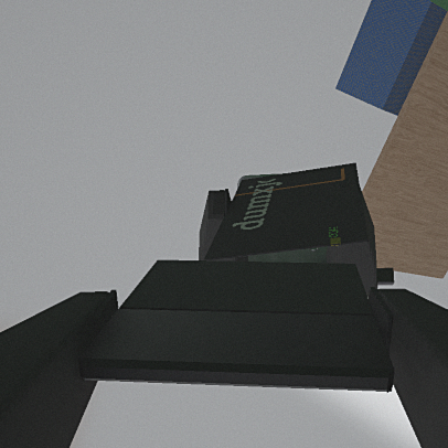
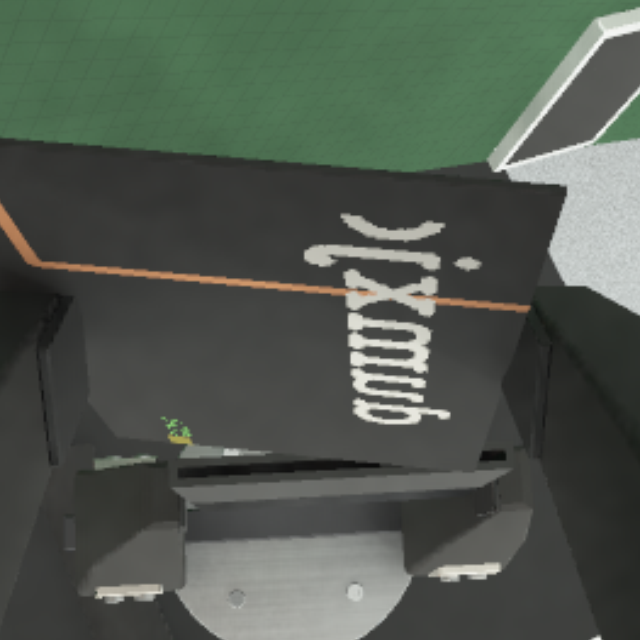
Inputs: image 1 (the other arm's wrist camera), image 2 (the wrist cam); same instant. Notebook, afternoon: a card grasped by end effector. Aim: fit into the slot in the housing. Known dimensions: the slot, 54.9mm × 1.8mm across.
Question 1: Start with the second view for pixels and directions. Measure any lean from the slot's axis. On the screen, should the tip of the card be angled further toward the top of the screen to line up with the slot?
Yes

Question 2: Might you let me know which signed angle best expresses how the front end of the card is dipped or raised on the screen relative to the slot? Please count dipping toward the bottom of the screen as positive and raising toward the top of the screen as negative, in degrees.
+8°

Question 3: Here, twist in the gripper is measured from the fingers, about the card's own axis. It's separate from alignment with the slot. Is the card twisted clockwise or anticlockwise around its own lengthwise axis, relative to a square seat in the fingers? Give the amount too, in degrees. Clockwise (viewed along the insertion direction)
clockwise, 8 deg

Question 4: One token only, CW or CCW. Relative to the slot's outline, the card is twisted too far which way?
CW

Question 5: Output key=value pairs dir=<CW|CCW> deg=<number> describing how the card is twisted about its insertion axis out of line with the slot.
dir=CW deg=10

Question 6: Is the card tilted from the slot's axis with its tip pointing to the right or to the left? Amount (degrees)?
right, 4 deg

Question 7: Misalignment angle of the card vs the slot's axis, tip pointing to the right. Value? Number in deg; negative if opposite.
4

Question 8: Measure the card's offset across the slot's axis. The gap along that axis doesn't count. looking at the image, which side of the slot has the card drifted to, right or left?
left

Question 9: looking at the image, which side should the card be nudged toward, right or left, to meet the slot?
right
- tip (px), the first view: (283, 250)
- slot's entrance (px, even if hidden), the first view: (254, 269)
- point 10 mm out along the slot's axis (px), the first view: (257, 259)
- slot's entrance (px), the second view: (342, 463)
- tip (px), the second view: (294, 452)
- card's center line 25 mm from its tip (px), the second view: (280, 401)
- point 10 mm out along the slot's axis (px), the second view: (345, 457)
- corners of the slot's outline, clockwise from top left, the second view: (180, 467), (502, 449), (503, 460), (181, 478)
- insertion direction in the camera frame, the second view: [-0.04, 0.20, 0.98]
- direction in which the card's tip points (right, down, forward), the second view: [0.03, 0.34, 0.94]
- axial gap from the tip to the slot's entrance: 19 mm
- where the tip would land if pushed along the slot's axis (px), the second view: (295, 466)
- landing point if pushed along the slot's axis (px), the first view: (282, 269)
